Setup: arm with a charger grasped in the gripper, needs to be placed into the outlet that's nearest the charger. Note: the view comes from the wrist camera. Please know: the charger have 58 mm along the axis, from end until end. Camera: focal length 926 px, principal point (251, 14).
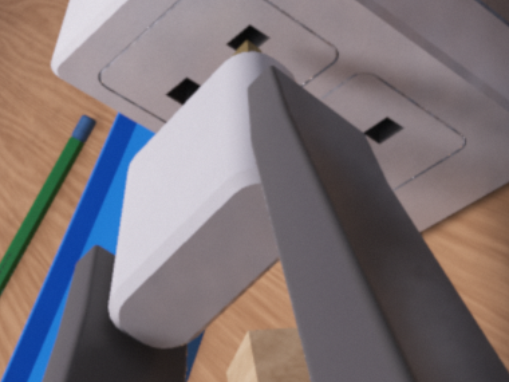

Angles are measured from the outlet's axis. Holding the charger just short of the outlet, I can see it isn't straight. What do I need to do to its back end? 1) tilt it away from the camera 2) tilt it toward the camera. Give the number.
1
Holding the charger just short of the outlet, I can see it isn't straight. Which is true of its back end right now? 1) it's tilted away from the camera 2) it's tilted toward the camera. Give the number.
2
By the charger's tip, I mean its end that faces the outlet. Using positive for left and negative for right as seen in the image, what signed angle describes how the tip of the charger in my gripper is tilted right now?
3°
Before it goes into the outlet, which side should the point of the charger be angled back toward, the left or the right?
It should be angled back toward the right.
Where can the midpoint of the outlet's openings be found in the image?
(216, 67)
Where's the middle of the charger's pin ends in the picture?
(211, 88)
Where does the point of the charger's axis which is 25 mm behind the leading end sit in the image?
(211, 153)
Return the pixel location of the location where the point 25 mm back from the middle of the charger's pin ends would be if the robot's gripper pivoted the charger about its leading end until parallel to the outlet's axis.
(201, 179)
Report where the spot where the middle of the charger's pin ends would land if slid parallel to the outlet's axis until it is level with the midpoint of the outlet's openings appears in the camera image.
(214, 66)
